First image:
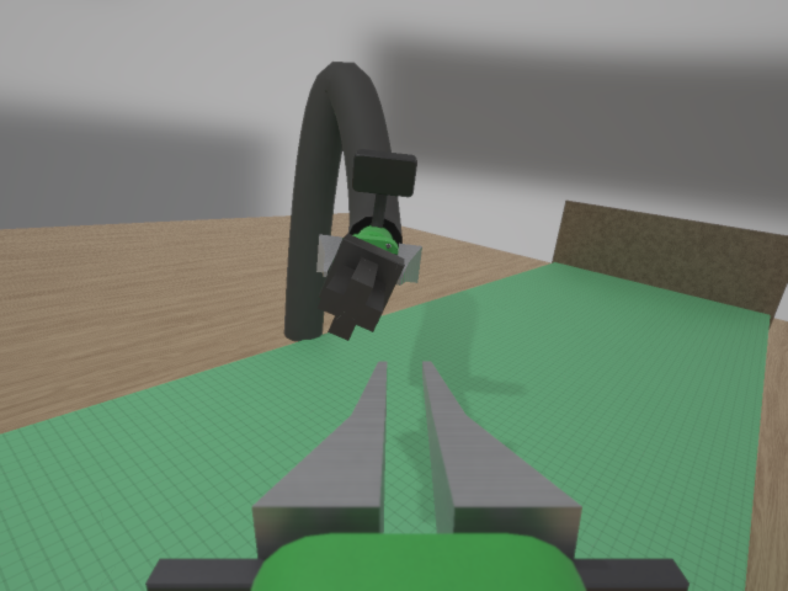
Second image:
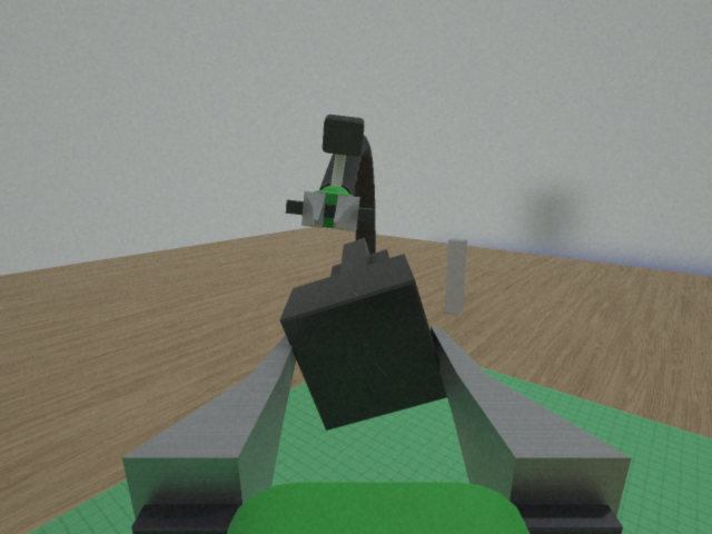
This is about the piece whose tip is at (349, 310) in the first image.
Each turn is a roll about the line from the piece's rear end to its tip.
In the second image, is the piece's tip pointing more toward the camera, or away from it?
Away
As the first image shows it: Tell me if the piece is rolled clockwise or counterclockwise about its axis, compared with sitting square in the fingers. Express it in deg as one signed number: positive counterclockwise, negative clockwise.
-18.1
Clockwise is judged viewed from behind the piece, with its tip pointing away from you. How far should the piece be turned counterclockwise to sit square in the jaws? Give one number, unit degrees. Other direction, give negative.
-18.1
